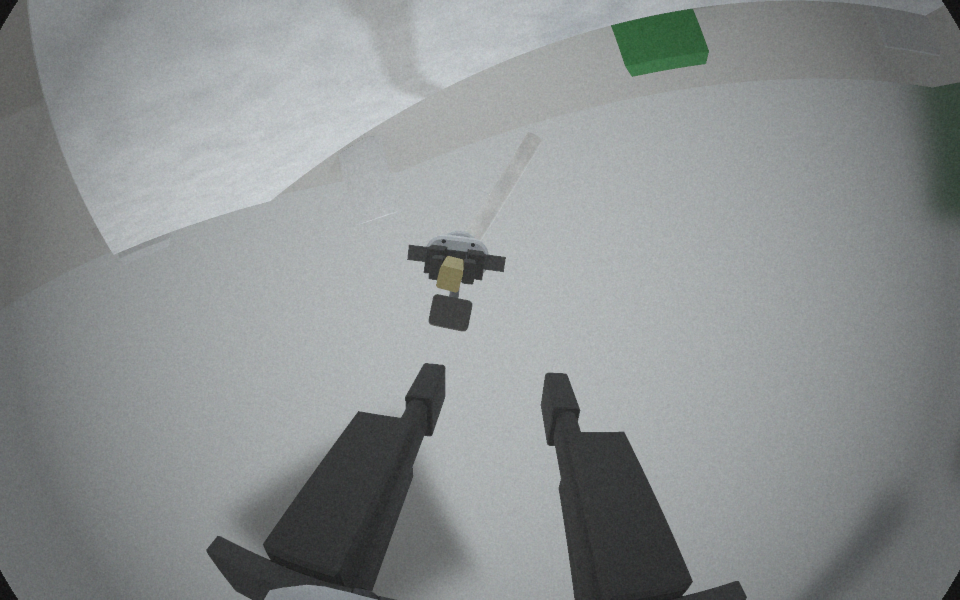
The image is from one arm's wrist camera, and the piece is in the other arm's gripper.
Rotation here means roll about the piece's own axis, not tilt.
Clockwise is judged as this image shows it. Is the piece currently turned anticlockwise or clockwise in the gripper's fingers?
clockwise

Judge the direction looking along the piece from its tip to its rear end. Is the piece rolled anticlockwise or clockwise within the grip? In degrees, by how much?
clockwise, 7.2°

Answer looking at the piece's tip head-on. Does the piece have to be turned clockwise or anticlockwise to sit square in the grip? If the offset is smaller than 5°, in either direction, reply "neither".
anticlockwise

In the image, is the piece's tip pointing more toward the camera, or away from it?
toward
